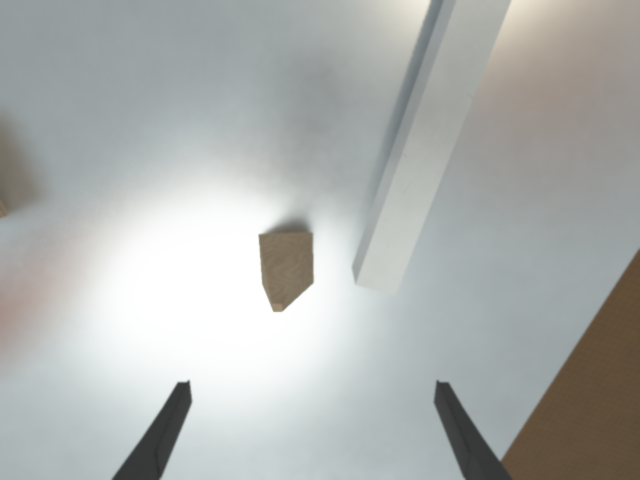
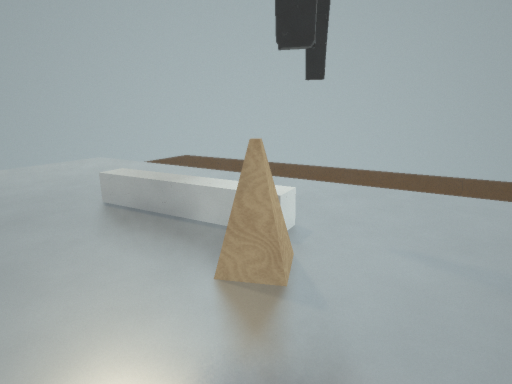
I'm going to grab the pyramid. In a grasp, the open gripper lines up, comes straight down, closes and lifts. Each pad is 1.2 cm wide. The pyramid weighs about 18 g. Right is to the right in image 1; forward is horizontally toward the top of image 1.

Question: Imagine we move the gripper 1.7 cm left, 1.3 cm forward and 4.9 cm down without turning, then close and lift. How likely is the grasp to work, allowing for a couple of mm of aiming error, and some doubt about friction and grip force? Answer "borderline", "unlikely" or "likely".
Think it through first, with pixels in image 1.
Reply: Open fingertips: (183, 307) and (378, 308)
Their height above the table: 4.7 cm
Way in: clear.
The fingers overlap it by 1.4 cm from their tips.
Width at the pads: 1.2 cm
Once gripped, the pads press on it about 15° from head-on.
Weight: about 18 g
Center of mass: (284, 270), 0.5 cm horizontally from the middle of where it's gripped
The pads can hold that.
Answer: likely
